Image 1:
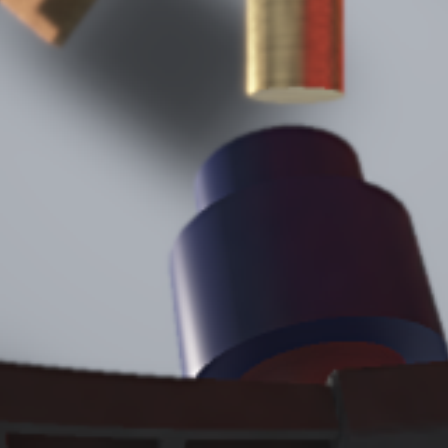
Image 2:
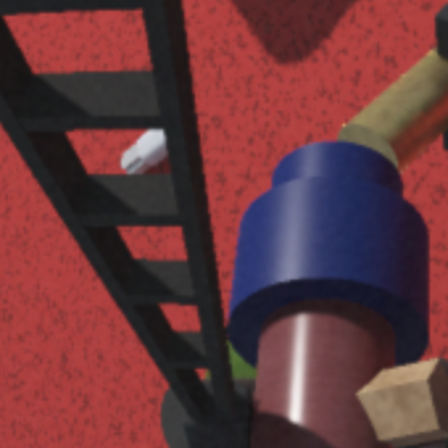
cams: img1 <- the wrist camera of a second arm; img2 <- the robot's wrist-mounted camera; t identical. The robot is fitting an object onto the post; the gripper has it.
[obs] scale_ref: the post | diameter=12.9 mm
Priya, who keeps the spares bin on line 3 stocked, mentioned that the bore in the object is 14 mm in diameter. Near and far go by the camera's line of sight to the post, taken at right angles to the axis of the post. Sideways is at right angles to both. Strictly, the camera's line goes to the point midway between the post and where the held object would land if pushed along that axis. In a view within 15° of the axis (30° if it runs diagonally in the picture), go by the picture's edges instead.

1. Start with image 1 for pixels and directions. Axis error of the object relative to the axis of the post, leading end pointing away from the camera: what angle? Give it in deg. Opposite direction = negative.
33
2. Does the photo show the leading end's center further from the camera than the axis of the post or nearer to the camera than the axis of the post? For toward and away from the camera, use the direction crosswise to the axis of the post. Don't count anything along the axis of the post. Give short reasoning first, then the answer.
Image 1: leading end at (277, 179), post at (296, 95)
Image 2: leading end at (337, 184), post at (367, 154)
Let g be the gap along the axis, d the offset away from image 1's camera, and s the offset to the right in image 1
s ≈ -2.4 mm
In image 1 it looks 10.7 mm out along the axis: 0.99 g + 0.17 d = 10.7
In image 2 it looks 0.2 mm across the axis (right is positive): -0.75 d + 0.66 s = 0.2
Solving: g = 11.2 mm, d = -2.4 mm
Answer: Nearer
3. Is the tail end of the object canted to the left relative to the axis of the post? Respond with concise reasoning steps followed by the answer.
Leading end at (277, 179)
30 mm back along its center line: (318, 382)
If it were straight, that would be at (277, 411)
The difference has a component of 40.2 px to the right
At about 8.37 px/mm, that's 40.2 / 8.37 = 4.8 mm
Its tail end leans asin(4.8 / 30) = 9° that way, so its leading end points to the left
Answer: No
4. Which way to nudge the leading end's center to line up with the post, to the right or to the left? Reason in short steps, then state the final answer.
Leading end at (277, 179), post at (296, 95)
Gap along the axis ≈ 11.3 mm
Pushed straight on, it lands at (277, 92)
Its miss has a component of 18.4 px to the left
Scale that way ≈ 7.6 px/mm
Offset = 18.4 / 7.6 = 2.4 mm
Answer: Right
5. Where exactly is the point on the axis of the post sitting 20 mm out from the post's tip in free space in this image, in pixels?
(296, 246)
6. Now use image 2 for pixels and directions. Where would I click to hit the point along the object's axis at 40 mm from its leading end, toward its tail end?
(324, 391)
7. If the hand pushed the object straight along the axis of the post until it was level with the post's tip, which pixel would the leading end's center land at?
(376, 147)
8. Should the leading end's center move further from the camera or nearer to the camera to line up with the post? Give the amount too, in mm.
Further, 3.4 mm
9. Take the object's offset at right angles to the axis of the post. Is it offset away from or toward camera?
Toward
